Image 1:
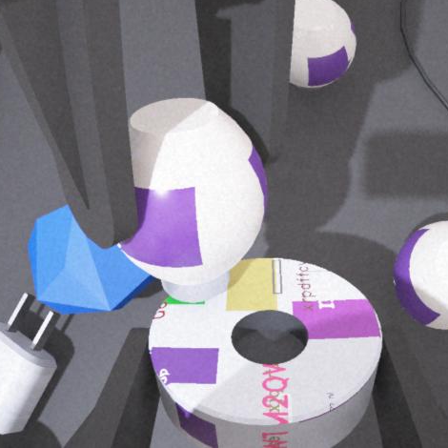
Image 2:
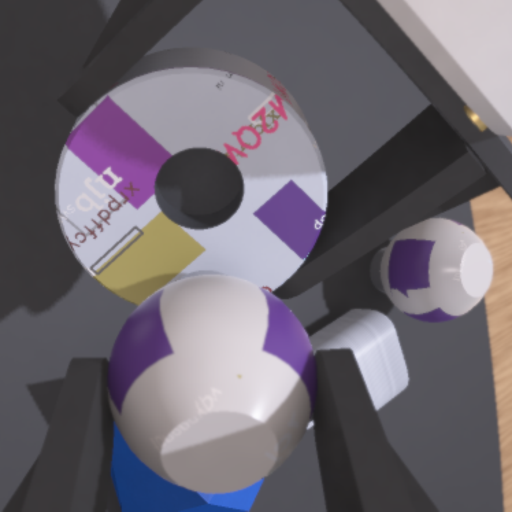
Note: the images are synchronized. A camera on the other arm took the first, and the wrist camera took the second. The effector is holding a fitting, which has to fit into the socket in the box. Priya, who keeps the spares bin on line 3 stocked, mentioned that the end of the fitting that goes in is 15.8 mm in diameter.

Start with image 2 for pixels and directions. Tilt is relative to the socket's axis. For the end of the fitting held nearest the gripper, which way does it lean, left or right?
right
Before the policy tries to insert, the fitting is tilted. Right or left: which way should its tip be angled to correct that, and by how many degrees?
Right, 2 degrees
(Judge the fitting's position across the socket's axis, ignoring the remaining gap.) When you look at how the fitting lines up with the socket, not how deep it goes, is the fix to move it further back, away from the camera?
No
